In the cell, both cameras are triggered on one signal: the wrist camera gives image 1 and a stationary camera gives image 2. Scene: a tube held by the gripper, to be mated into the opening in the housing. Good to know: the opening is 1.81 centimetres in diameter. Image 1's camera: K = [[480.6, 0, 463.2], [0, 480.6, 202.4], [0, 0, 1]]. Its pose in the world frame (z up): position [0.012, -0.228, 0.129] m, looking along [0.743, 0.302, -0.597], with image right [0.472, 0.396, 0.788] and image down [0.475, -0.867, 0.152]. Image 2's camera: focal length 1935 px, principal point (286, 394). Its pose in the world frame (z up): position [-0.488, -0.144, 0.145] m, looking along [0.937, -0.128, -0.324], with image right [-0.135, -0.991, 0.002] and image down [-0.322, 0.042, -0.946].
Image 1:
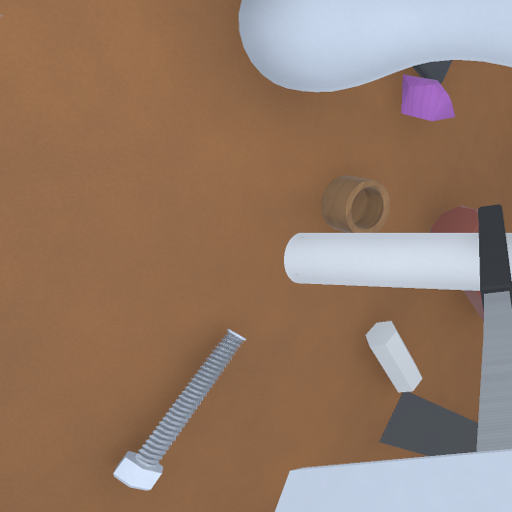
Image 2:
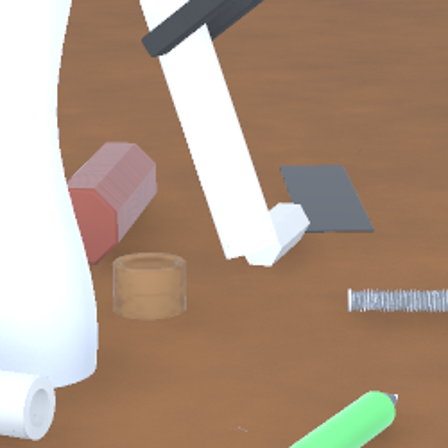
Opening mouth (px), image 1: (369, 208)
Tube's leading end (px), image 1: (301, 257)
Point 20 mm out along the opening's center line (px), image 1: (402, 216)
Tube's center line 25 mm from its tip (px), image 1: (362, 259)
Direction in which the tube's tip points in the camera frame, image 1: [-0.95, 0.02, 0.33]
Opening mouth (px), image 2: (148, 261)
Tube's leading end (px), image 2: (252, 249)
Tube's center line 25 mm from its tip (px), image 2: (227, 176)
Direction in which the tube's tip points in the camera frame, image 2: [0.31, 0.94, 0.16]
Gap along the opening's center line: 9.7 mm
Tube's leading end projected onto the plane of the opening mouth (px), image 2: (252, 278)
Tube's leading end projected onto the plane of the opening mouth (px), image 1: (285, 252)
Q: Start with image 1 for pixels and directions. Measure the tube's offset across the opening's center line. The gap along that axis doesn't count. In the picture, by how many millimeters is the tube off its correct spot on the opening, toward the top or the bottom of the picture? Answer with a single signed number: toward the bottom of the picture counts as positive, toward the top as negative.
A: +25.6 mm
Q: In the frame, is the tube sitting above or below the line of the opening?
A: Below
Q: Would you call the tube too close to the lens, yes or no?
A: Yes
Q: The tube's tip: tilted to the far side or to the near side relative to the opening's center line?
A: Near side
